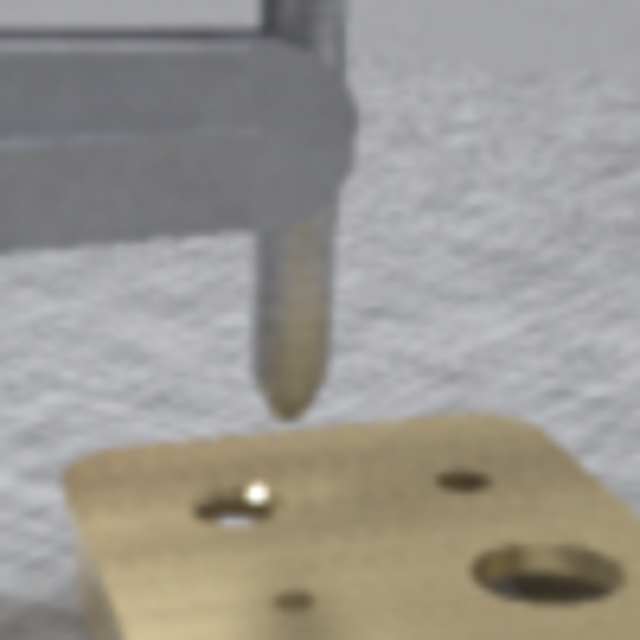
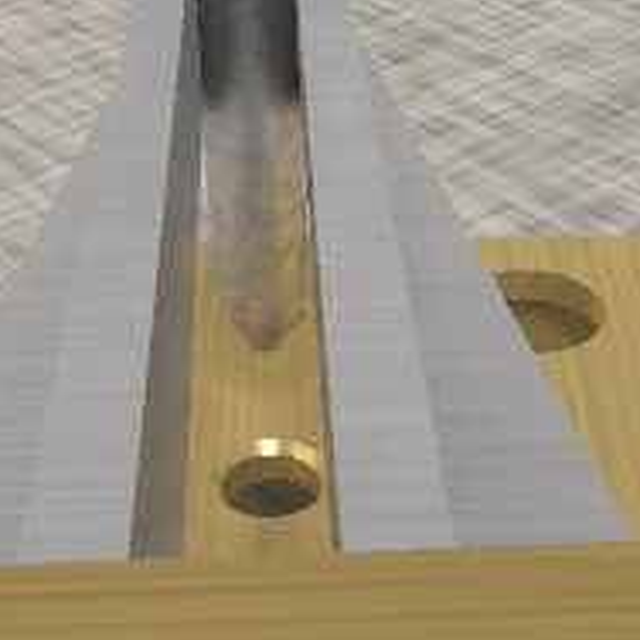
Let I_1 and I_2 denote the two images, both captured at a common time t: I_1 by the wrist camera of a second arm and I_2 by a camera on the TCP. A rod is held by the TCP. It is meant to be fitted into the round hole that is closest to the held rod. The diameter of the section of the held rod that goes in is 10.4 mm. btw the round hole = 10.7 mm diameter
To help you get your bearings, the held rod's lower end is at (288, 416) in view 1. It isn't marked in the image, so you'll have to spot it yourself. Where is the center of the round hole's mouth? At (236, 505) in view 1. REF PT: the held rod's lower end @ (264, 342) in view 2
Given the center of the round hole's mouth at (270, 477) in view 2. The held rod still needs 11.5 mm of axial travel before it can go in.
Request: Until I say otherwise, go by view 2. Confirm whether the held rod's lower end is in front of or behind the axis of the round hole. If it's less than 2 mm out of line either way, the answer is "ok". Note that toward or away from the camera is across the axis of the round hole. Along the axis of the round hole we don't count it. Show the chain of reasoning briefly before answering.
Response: View 2: lower end at (264, 342), round hole at (270, 477)
View 1: lower end at (288, 416), round hole at (236, 505)
Let g be the gap along the axis, d the offset away from view 2's camera, and s the offset to the right in view 2
s ≈ 0.1 mm
In view 2 it looks 13.5 mm out along the axis: 0.81 g + 0.59 d = 13.5
In view 1 it looks 6.9 mm across the axis (right is positive): 0.96 d + 0.26 s = 6.9
Solving: g = 11.5 mm, d = 7.2 mm
Answer: behind
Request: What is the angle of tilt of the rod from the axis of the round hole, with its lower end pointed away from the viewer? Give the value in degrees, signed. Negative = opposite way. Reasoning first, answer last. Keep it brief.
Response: Lower end at (264, 342)
30 mm back along its center line: (250, 83)
If it were straight, that would be at (251, 87)
The difference has a component of 5.1 px away from the viewer
At about 4.16 px/mm, that's 5.1 / 4.16 = 1.2 mm
Its tail end leans asin(1.2 / 30) = 2° that way, so its lower end points toward the viewer
Answer: -2
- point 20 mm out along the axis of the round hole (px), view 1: (233, 359)
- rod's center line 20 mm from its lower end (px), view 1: (293, 264)
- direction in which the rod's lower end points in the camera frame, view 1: [0.01, 0.90, 0.43]
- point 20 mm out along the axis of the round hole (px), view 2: (261, 308)
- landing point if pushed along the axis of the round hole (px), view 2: (269, 435)
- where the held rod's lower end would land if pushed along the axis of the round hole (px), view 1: (288, 499)
